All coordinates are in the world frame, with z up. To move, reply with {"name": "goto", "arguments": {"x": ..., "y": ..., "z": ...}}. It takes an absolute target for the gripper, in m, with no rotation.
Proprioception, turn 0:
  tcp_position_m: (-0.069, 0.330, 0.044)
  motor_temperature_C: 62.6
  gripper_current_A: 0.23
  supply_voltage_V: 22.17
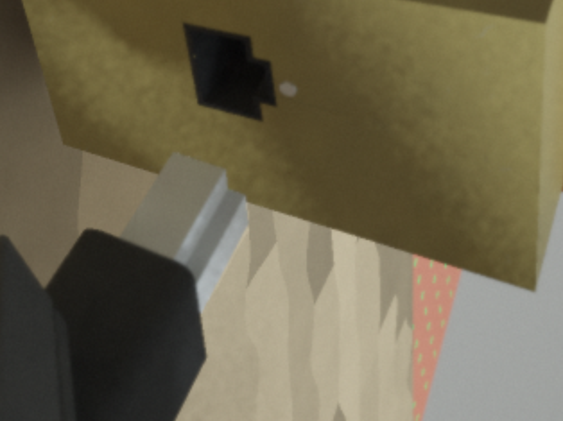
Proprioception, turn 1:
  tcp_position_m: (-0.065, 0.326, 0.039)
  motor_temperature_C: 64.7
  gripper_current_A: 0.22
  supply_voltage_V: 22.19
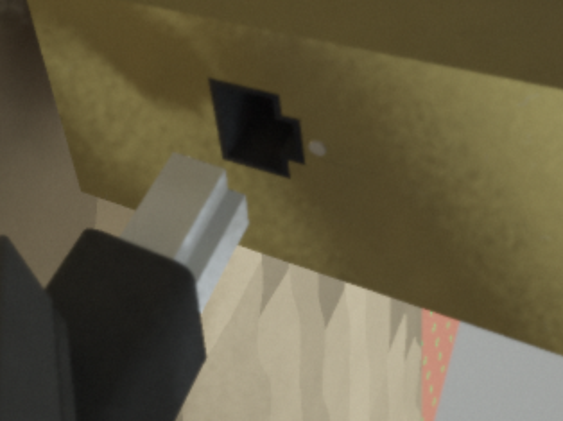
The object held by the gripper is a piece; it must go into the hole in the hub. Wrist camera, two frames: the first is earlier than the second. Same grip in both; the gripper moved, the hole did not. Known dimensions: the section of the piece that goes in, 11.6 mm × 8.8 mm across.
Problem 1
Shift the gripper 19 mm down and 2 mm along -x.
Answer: {"name": "goto", "arguments": {"x": -0.067, "y": 0.326, "z": 0.020}}
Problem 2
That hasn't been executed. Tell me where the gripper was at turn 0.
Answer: (-0.069, 0.330, 0.044)
